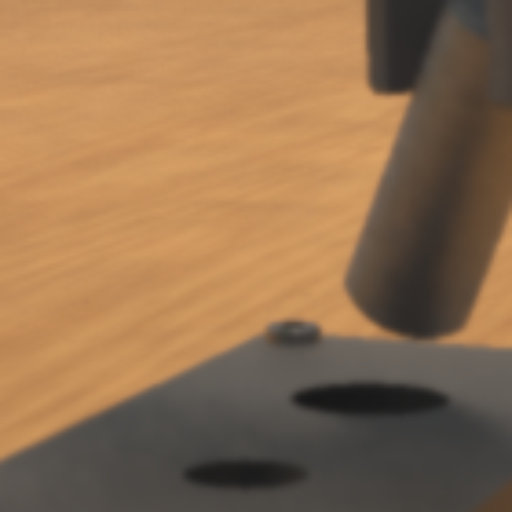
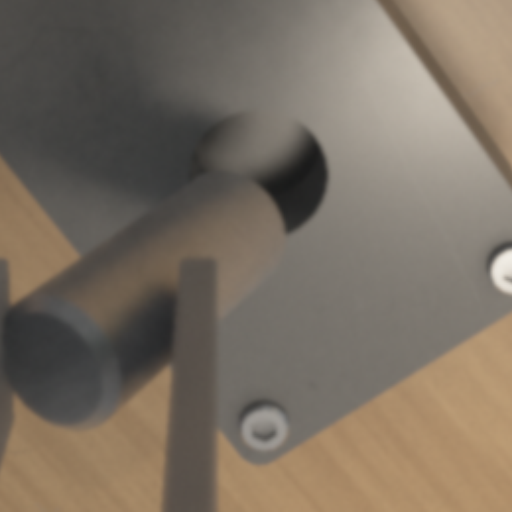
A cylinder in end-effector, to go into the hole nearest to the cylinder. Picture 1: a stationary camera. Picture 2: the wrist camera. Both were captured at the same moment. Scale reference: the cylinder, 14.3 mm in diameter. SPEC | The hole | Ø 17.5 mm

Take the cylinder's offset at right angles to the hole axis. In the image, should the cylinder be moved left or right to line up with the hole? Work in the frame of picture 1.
Left
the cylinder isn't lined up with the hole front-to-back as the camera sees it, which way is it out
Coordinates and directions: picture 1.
forward, toward the camera
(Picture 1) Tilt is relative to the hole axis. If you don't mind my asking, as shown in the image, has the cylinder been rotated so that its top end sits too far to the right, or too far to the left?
Its top end sits 17° too far to the right.
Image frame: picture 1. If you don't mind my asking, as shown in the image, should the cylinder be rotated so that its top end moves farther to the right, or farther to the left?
Its top end should move 17° farther to the left.
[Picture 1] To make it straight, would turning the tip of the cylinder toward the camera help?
Yes
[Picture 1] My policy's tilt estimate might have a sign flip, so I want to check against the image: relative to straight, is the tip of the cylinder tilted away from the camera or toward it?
The tip is tilted away from the camera.
